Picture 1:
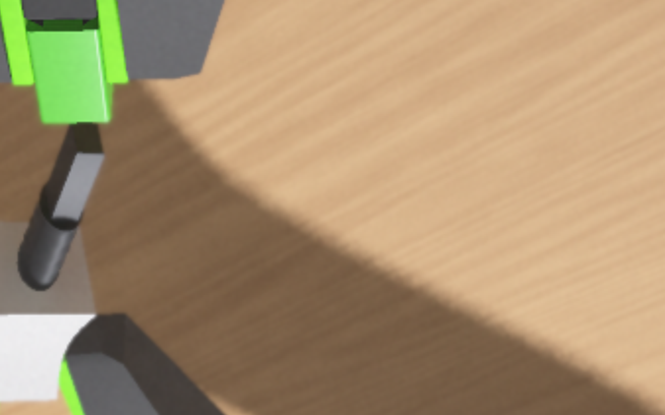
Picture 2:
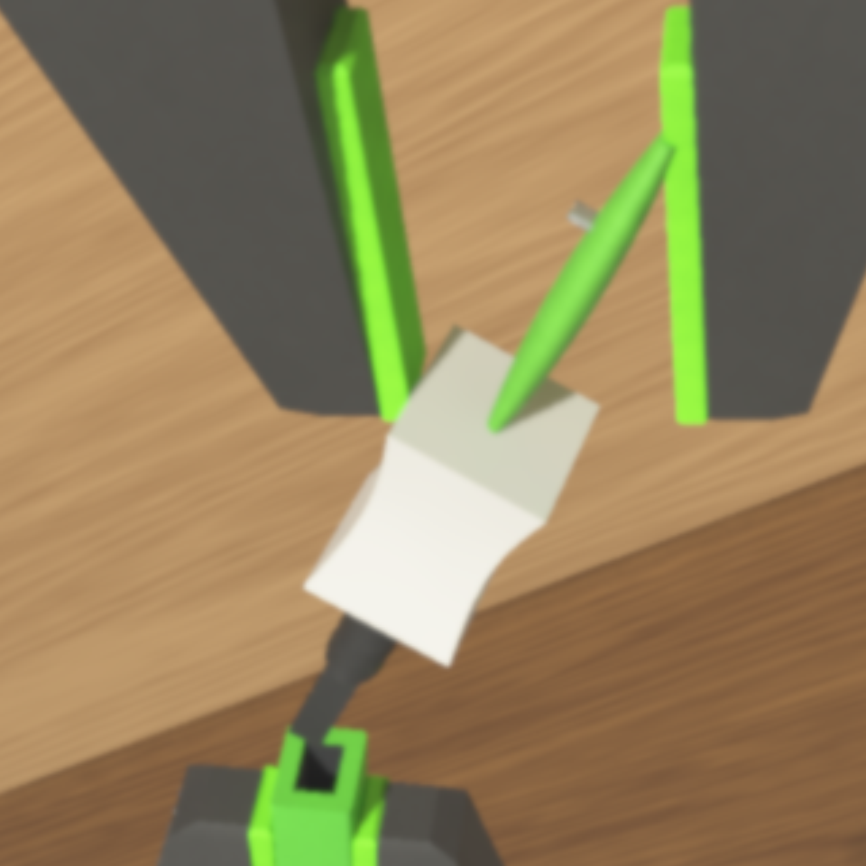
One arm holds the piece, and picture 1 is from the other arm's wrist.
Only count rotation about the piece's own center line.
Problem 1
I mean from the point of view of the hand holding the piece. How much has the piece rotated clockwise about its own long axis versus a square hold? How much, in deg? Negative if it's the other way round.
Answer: +14
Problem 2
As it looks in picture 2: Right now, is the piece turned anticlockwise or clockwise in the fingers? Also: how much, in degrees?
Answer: clockwise, 14°
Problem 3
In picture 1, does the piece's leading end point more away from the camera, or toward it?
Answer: toward
